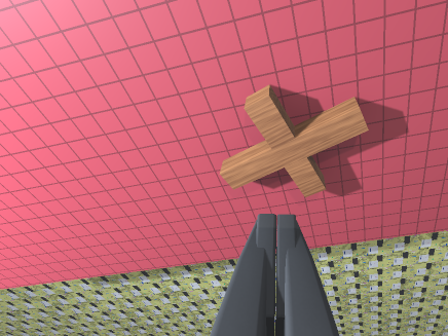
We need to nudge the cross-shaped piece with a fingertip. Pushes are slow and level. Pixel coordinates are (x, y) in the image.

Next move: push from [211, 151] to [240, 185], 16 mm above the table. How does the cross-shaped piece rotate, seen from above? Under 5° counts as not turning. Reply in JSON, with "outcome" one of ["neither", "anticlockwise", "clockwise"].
{"outcome": "anticlockwise"}
